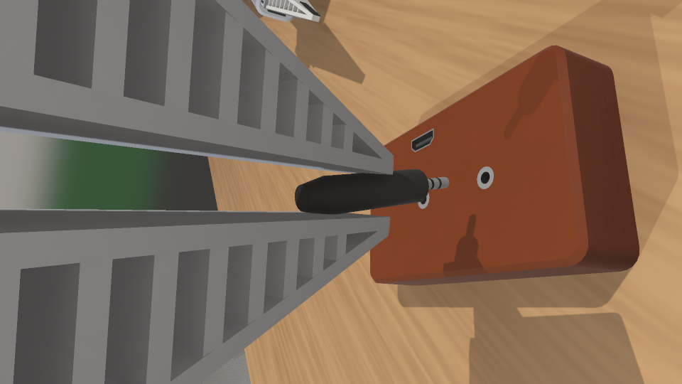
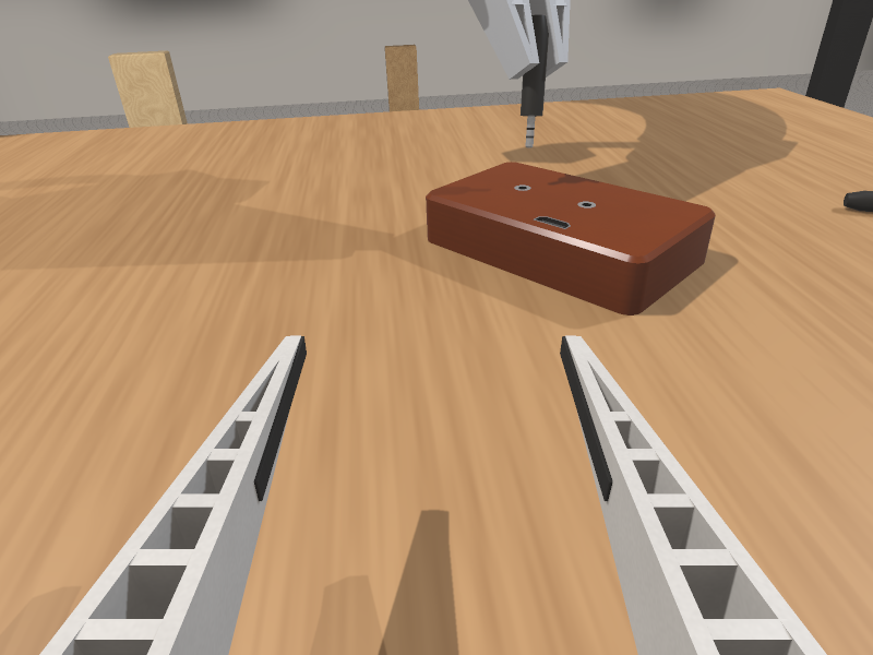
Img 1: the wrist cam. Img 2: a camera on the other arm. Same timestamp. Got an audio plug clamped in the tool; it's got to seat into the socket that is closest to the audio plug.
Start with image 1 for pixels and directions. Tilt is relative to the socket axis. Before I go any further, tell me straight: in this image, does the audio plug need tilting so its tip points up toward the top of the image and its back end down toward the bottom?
No

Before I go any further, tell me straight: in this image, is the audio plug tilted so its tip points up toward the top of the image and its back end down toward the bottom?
Yes

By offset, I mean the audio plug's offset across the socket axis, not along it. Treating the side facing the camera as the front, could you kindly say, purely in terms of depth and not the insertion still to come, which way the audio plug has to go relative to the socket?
Toward the back

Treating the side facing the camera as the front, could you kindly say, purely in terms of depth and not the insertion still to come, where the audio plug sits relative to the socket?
In front of it

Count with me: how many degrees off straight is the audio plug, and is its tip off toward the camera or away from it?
15 degrees, away from the camera.

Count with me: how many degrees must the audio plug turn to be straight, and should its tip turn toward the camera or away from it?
15 degrees, toward the camera.

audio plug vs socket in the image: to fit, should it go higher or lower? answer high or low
high

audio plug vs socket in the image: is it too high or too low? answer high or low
low
